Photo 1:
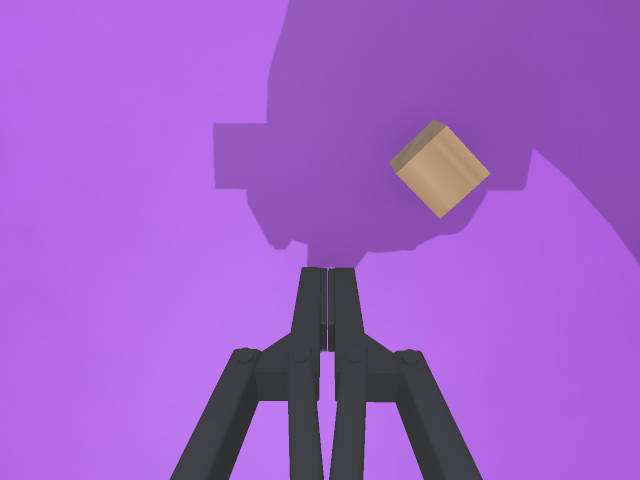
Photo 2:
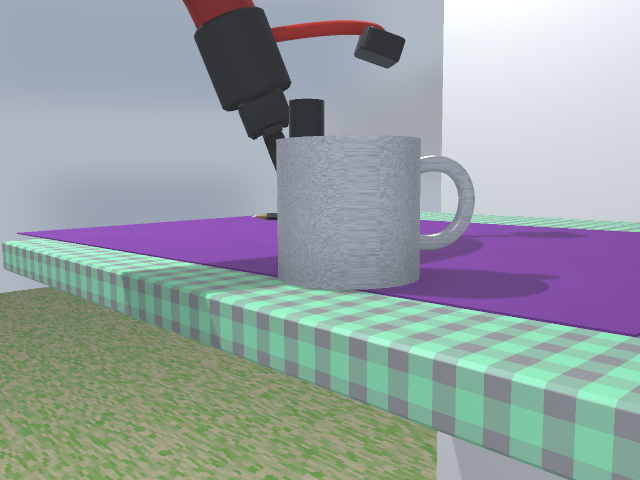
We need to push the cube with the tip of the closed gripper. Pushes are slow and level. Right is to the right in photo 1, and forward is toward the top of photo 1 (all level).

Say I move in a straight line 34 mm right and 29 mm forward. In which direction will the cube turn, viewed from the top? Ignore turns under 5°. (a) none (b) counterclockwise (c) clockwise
b
